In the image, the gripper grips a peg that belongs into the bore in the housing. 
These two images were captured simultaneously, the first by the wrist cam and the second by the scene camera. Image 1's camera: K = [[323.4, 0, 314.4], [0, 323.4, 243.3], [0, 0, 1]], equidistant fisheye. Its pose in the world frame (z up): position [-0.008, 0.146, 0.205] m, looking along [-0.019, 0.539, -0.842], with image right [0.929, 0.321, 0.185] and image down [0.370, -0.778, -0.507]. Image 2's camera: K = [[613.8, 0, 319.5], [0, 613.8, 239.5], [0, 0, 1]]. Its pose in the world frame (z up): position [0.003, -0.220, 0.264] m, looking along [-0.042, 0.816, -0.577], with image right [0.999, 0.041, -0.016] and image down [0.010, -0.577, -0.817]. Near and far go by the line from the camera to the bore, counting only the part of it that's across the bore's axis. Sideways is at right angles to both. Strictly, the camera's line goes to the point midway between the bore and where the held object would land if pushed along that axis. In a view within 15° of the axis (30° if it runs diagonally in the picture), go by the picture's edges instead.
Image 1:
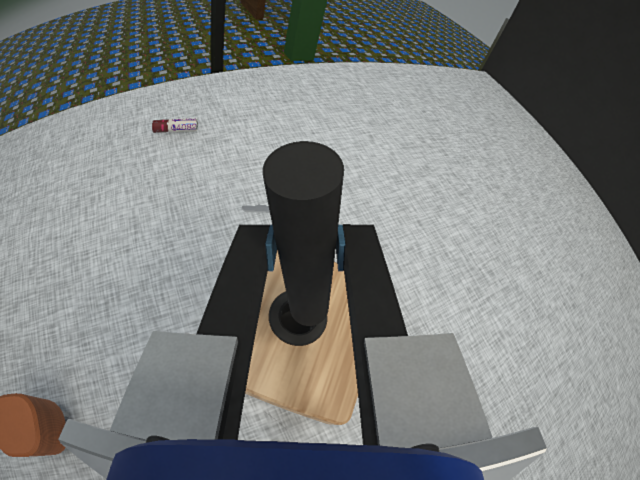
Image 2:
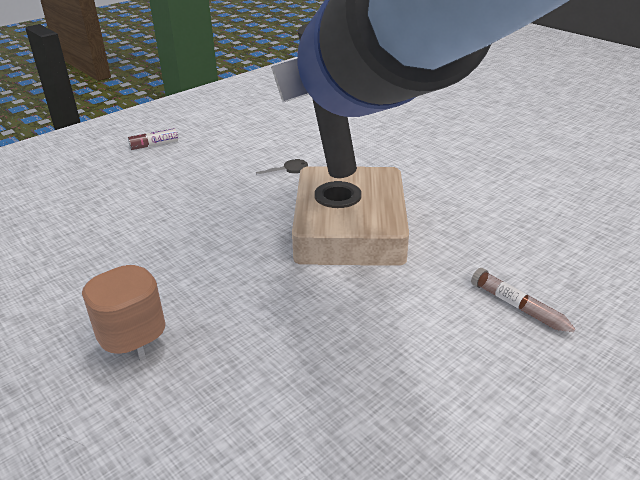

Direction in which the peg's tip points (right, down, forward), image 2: [0.19, 0.76, 0.62]
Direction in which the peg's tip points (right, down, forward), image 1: [0.00, 0.51, 0.86]
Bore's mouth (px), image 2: (337, 192)
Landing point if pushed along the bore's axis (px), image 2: (342, 192)
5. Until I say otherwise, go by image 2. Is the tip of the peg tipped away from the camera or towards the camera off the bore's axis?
Away
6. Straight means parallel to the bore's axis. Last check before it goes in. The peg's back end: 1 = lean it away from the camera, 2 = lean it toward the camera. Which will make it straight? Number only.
1
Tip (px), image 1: (309, 307)
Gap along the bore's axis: 21.1 mm
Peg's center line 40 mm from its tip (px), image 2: (333, 126)
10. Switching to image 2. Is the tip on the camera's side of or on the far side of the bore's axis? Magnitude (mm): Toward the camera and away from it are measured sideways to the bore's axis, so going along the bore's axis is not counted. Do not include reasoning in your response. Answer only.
Far side, 0.2 mm
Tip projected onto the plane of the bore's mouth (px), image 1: (303, 318)
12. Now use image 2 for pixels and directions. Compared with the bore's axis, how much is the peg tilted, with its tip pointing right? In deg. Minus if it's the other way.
10
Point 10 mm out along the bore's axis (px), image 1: (300, 311)
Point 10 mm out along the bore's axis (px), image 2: (337, 182)
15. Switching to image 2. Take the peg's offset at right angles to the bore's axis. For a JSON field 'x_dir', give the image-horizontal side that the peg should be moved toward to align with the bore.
left
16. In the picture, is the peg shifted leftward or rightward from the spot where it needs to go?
It's shifted rightward.
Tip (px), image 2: (342, 170)
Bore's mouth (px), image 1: (298, 316)
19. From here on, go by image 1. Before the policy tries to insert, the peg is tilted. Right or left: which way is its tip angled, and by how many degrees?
Right, 10 degrees
